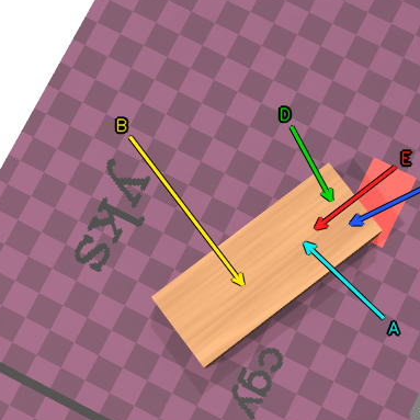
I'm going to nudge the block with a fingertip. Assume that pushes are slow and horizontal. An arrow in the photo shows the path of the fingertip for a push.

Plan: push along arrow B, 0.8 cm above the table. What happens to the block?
It slides, and turns counterclockwise by about 30° (seen from above).
